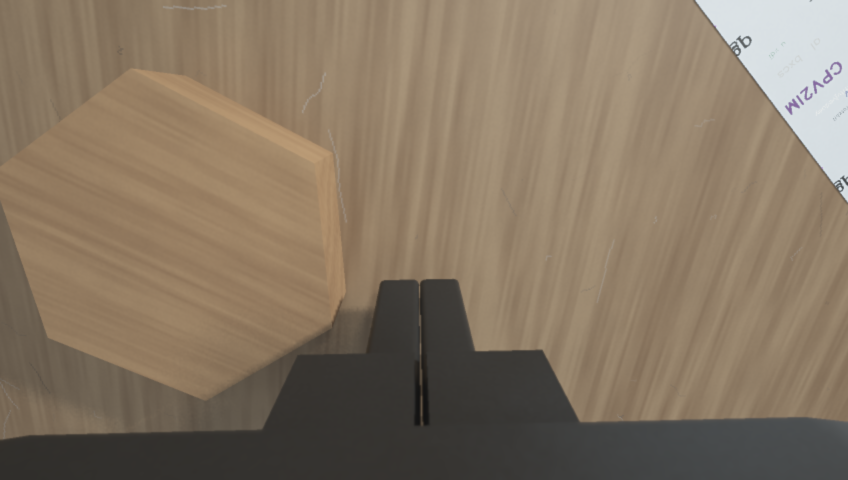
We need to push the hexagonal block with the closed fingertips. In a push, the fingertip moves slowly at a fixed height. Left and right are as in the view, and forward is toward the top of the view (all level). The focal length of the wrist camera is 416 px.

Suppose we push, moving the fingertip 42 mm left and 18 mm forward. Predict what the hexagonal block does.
It slides along with almost no turn.
